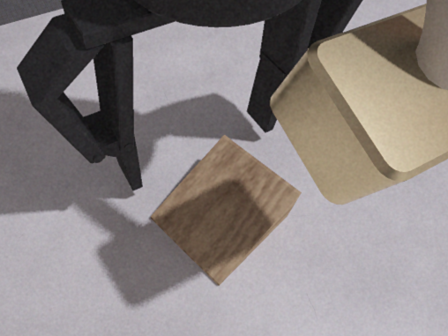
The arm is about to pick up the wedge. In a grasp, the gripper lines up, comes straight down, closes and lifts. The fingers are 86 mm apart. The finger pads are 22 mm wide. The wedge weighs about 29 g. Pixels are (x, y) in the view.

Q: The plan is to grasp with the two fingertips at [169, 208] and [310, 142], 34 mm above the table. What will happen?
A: The fingers miss it, and close on air.
